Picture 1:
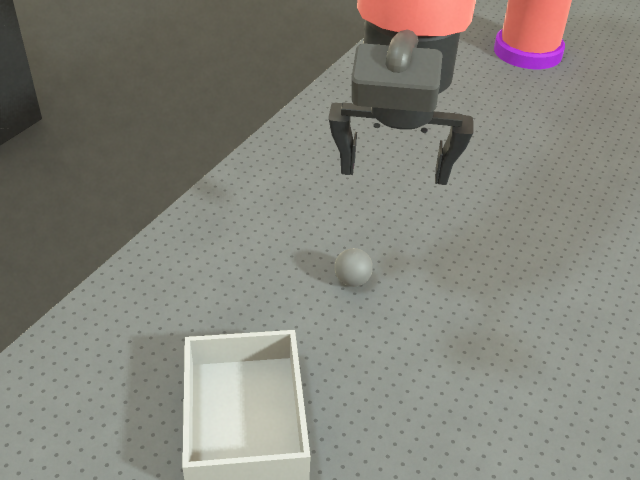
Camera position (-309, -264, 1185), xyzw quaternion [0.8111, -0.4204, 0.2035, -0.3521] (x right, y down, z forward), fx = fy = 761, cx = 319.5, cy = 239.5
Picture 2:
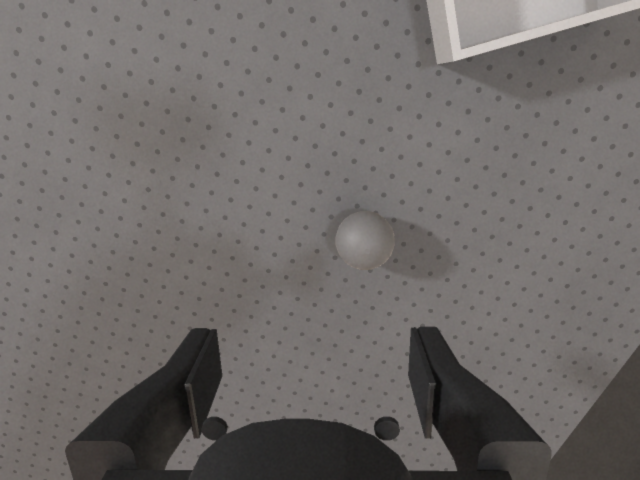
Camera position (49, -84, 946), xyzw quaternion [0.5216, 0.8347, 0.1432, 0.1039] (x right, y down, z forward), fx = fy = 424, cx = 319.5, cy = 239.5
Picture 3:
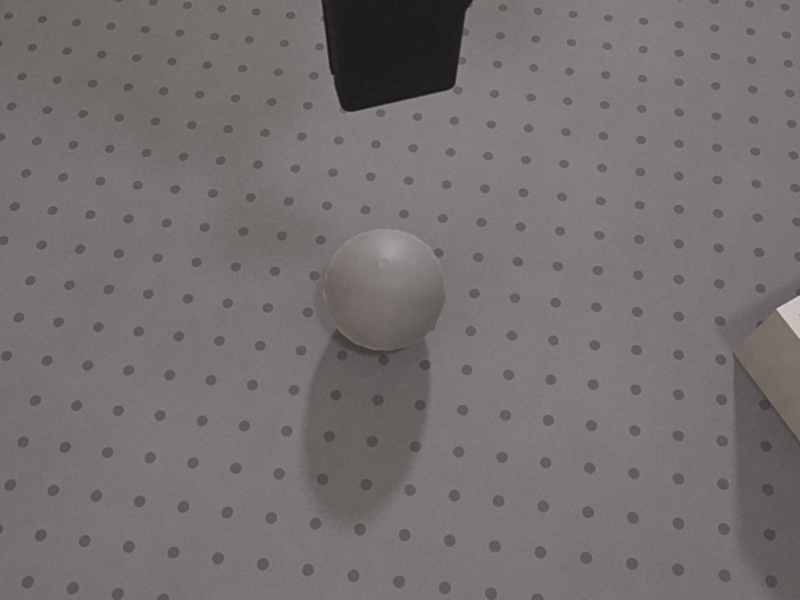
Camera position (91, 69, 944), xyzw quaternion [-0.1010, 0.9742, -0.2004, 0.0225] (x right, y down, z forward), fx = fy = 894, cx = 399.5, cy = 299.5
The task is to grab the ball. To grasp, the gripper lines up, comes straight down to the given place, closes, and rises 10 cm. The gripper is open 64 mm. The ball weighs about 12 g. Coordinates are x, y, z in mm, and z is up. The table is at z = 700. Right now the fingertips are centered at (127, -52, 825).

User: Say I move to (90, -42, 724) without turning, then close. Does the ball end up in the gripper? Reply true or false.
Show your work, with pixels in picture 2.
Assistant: Open fingertips: (307, 194) and (427, 192)
Their height above the table: 24 mm
Way in: clear.
Between the pads: nothing. They close 5 mm to the side of it.
Answer: false
